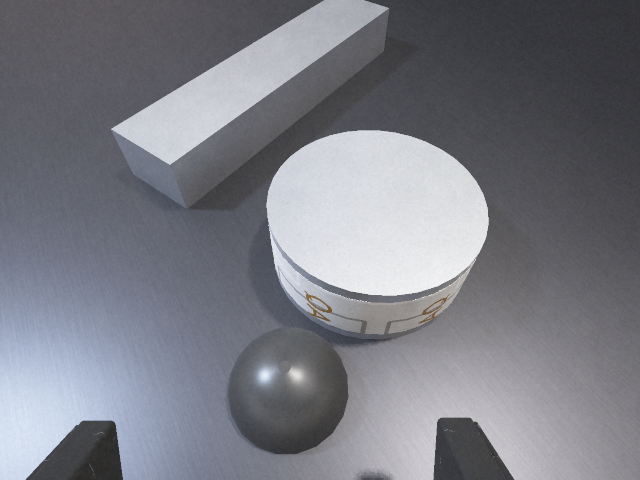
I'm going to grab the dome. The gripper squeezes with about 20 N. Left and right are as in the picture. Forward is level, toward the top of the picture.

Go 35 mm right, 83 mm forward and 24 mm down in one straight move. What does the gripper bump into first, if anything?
The can
